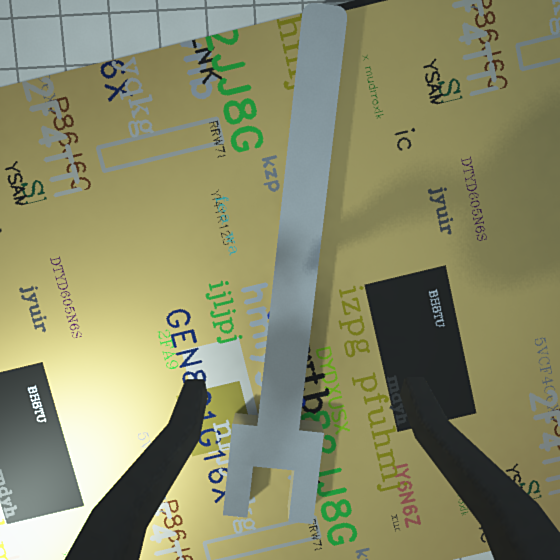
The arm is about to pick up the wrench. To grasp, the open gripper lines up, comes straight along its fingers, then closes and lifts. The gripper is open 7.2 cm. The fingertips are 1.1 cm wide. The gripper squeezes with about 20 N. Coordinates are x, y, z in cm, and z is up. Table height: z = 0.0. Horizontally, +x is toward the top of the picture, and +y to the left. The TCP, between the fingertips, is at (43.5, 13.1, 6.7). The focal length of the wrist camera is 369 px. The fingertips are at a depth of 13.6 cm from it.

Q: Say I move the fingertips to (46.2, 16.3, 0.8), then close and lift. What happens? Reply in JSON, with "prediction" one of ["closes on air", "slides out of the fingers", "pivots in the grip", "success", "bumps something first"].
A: {"prediction": "bumps something first"}

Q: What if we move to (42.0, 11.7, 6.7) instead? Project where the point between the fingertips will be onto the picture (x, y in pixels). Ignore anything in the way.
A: (343, 427)

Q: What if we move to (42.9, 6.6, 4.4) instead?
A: (451, 382)

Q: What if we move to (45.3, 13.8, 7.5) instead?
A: (288, 343)
